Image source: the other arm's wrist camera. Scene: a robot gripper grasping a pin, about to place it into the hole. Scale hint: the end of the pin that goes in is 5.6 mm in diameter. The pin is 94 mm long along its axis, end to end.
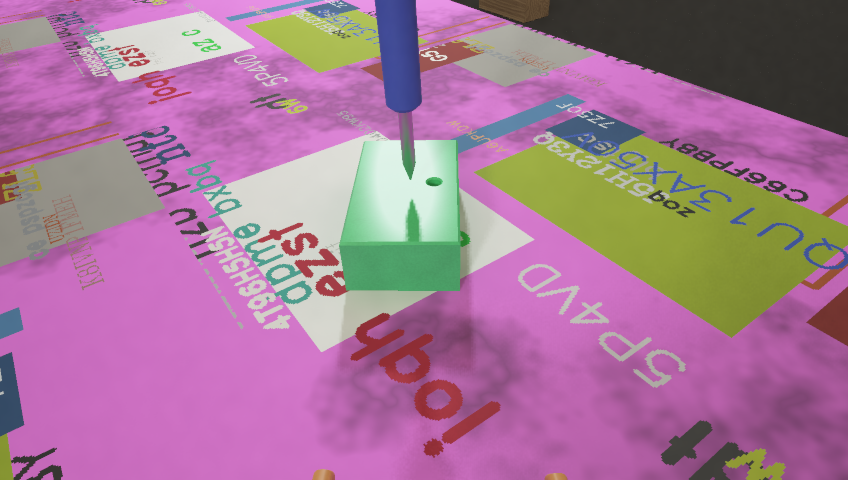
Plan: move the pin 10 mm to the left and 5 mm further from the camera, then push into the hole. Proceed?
No. That move goes the wrong way. Move the pin 10 mm to the right and 5 mm further from the camera. Then guide it straight in.
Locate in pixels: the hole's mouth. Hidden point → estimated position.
(434, 181)
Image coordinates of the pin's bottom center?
(410, 179)
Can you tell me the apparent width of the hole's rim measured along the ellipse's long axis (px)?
14 px
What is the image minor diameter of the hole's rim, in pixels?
8 px
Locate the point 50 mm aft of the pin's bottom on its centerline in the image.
(401, 68)
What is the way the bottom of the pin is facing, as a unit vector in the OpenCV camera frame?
[0.07, 0.76, 0.65]
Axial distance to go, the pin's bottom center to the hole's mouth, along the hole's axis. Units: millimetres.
5 mm
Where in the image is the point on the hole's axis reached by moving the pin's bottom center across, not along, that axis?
(433, 172)
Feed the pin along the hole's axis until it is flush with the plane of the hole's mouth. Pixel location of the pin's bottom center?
(411, 189)
